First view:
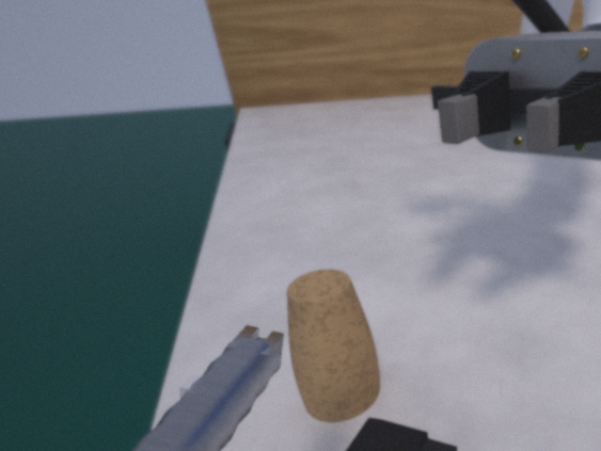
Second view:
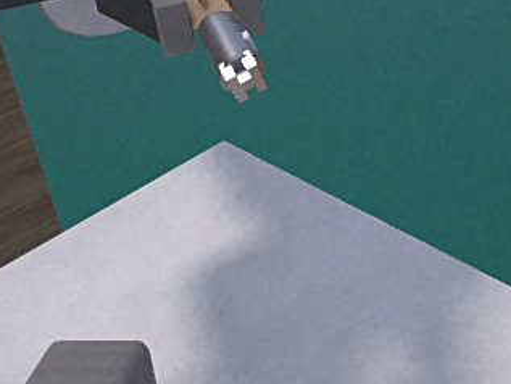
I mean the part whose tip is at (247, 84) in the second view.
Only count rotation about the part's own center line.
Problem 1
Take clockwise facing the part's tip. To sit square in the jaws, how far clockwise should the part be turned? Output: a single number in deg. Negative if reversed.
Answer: 15
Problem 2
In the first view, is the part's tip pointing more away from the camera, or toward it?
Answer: Away
